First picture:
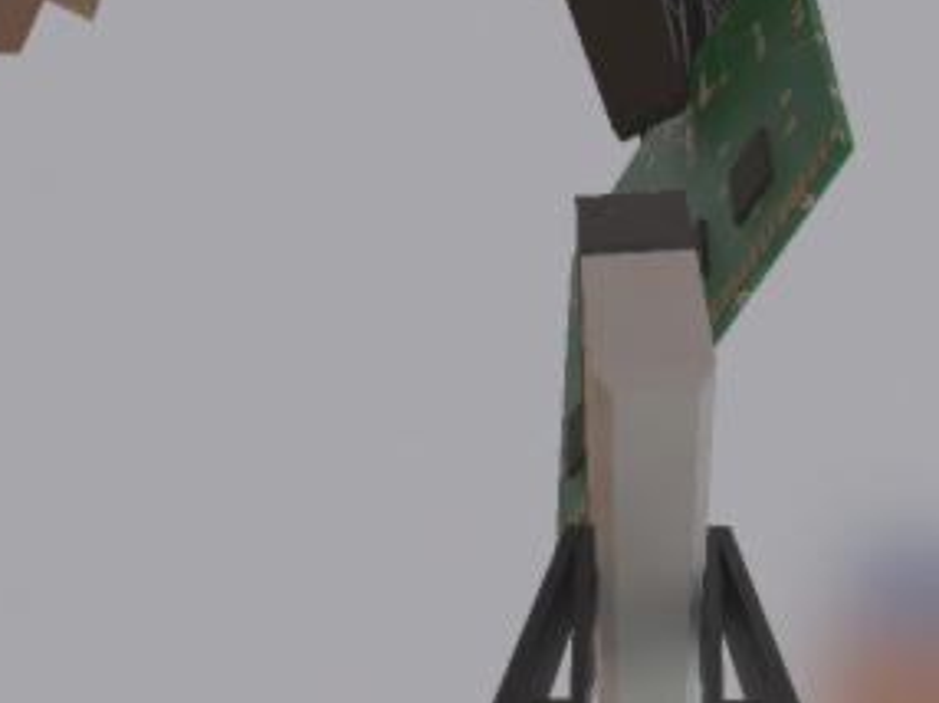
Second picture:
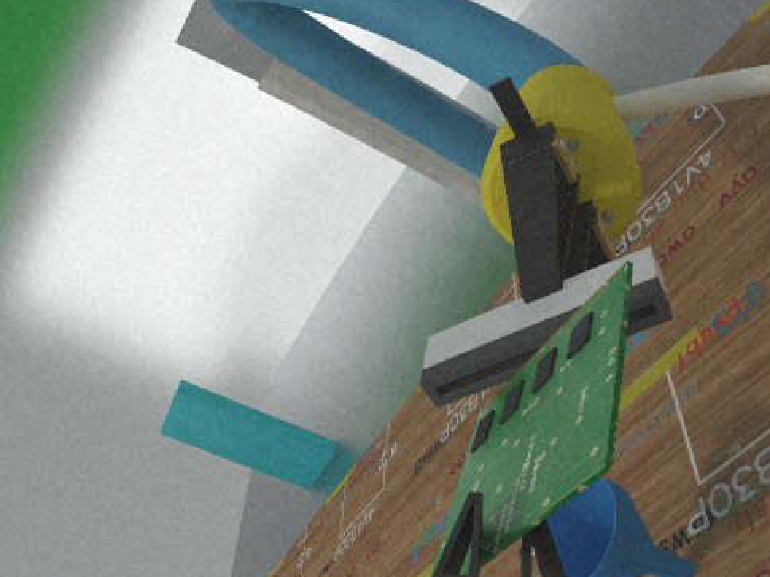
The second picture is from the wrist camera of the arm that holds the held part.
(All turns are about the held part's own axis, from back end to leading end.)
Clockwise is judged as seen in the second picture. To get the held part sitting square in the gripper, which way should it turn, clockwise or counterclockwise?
counterclockwise
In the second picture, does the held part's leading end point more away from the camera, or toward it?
away
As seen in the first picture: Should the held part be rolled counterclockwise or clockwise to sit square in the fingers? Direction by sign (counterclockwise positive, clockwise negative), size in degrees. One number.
-32
